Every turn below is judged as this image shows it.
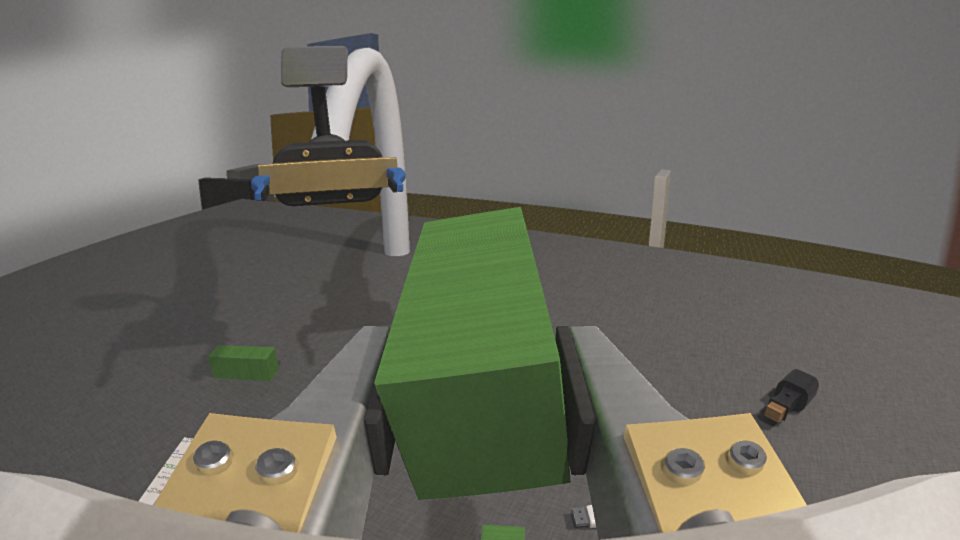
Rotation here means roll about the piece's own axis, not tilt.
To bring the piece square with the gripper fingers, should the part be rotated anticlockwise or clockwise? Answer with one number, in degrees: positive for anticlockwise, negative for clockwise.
-10
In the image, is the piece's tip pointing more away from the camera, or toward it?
away
